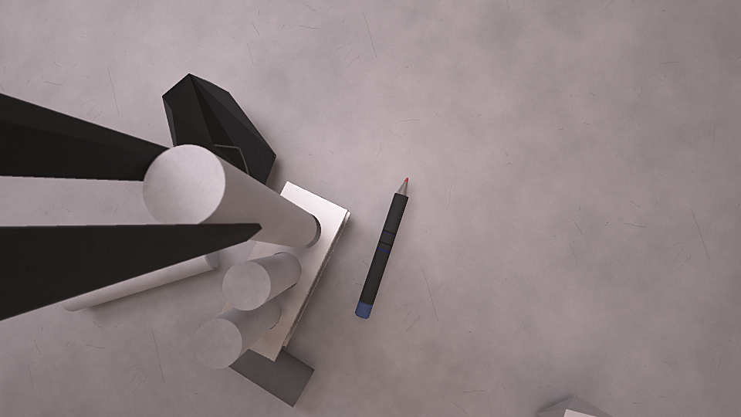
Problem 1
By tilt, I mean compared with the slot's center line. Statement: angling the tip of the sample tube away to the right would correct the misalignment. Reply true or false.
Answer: false

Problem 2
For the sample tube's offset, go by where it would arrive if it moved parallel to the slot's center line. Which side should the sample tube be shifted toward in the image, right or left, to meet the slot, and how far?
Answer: Left, 2 mm

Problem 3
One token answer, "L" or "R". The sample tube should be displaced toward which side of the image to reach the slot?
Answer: L

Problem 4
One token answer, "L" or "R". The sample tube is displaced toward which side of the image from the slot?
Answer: R

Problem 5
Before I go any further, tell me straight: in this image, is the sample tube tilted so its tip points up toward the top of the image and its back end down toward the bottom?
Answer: No

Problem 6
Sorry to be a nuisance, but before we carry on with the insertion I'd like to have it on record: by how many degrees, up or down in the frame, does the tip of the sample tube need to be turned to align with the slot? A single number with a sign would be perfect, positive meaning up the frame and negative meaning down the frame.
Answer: +5°

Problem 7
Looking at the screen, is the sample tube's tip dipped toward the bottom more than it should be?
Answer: Yes
